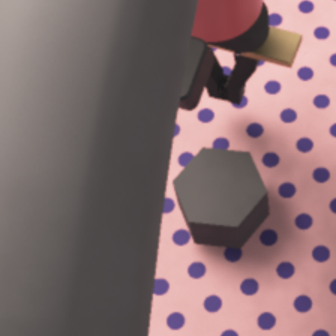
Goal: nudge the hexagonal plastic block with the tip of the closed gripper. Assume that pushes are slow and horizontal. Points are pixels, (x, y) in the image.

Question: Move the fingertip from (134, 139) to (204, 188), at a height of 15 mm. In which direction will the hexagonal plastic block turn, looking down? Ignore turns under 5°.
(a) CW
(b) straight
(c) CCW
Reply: b
